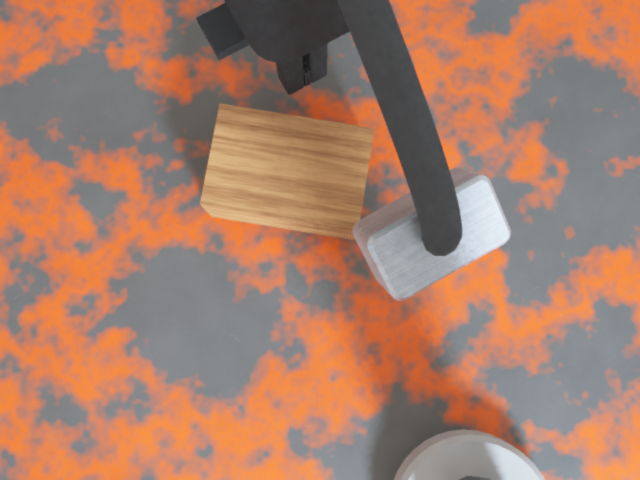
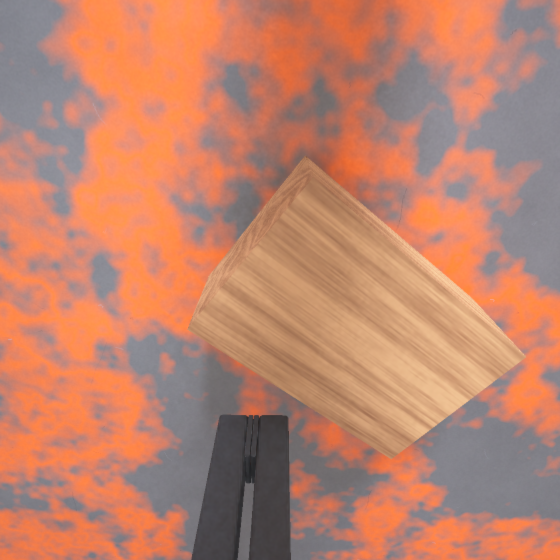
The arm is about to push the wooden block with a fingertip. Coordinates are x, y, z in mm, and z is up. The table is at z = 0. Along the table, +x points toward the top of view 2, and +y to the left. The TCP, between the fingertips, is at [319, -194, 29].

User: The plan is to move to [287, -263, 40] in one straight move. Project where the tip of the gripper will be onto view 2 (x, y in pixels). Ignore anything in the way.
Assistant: [430, 509]

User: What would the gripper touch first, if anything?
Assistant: Nothing

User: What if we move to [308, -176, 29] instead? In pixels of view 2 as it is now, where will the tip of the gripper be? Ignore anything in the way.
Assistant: [208, 448]

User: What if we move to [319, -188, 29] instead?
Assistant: [237, 428]

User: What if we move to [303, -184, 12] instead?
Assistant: [234, 425]
